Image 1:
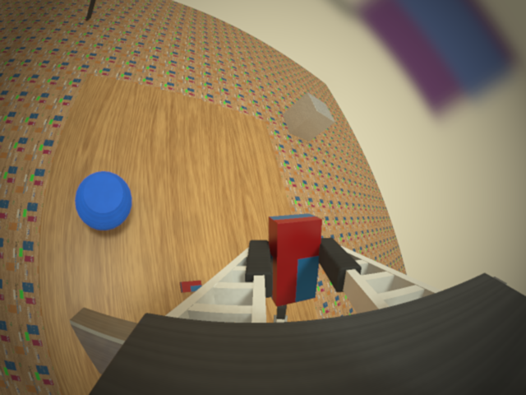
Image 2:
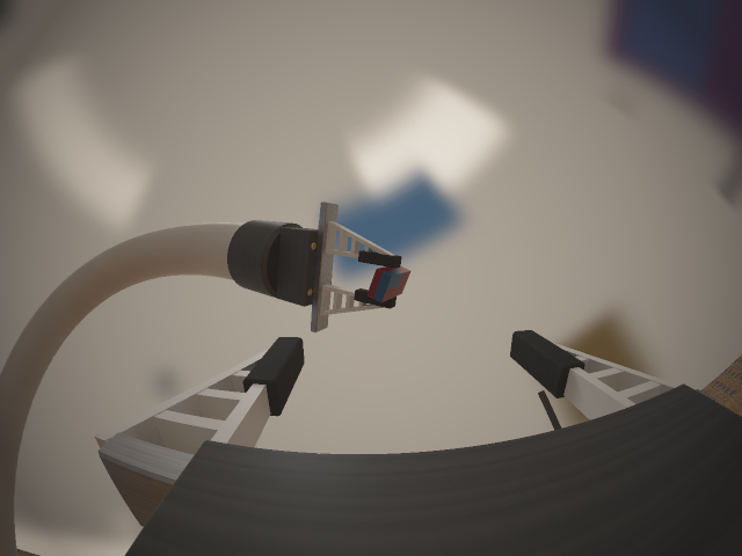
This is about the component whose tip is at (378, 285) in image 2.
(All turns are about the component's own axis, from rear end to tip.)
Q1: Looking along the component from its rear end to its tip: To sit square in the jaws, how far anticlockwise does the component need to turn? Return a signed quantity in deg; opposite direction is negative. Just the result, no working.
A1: -15
